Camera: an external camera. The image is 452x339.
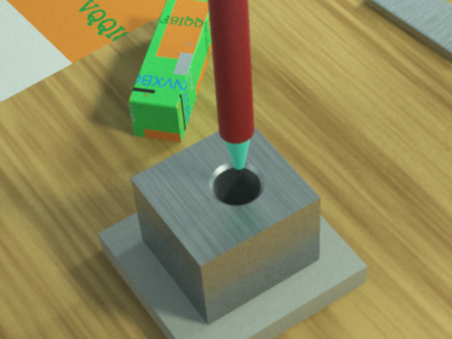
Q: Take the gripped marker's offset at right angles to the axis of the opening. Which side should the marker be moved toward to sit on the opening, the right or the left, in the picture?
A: left
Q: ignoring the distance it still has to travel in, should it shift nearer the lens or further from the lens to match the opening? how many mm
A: further from the lens, 0.8 mm
